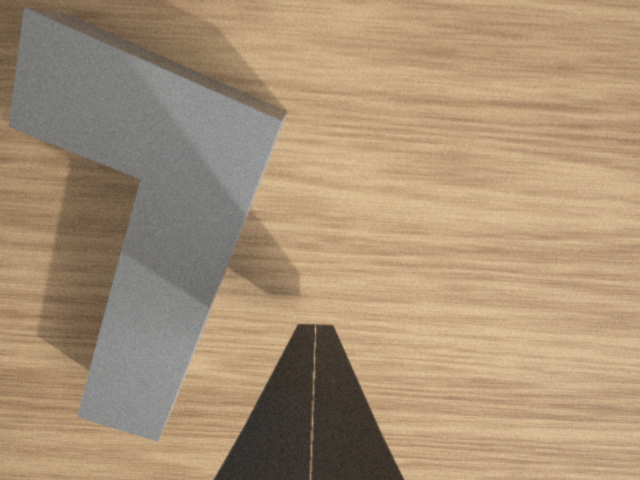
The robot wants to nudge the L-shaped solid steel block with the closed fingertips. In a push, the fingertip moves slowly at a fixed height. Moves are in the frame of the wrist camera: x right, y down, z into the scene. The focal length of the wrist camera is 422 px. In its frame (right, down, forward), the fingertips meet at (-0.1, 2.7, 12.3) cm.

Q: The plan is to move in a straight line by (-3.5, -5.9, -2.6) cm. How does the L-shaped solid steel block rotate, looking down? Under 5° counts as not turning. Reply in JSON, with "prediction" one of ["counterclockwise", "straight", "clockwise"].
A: {"prediction": "counterclockwise"}

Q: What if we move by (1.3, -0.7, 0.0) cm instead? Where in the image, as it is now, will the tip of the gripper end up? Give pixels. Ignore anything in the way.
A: (360, 307)

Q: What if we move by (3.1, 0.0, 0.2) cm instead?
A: (419, 330)

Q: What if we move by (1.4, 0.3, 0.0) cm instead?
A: (362, 340)

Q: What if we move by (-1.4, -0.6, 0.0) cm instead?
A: (266, 311)
